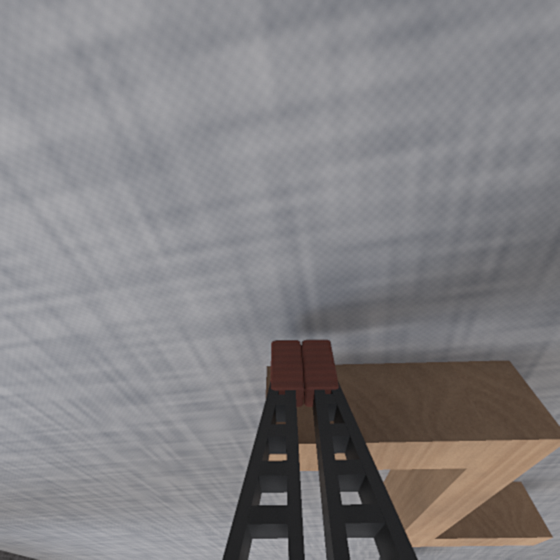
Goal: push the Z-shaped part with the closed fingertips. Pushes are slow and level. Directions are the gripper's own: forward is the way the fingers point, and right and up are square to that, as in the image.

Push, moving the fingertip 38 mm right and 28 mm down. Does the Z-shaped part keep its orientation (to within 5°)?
Yes

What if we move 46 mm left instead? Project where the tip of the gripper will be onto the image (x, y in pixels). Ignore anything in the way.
[153, 351]
